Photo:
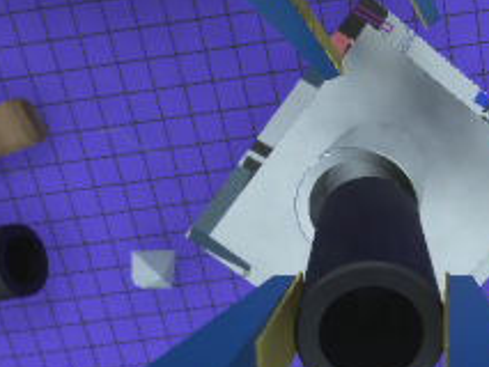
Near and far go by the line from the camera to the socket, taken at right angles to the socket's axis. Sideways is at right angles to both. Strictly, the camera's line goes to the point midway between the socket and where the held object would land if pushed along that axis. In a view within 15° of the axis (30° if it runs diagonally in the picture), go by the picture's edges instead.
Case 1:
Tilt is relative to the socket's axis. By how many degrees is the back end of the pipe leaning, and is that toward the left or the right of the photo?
7°, toward the right.

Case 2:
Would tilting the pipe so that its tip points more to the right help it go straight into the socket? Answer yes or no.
yes

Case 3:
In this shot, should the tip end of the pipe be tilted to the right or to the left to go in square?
It should be tilted to the right.

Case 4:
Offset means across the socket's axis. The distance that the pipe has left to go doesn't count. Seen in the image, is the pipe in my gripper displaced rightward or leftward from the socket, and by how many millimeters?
Rightward, 4.7 mm
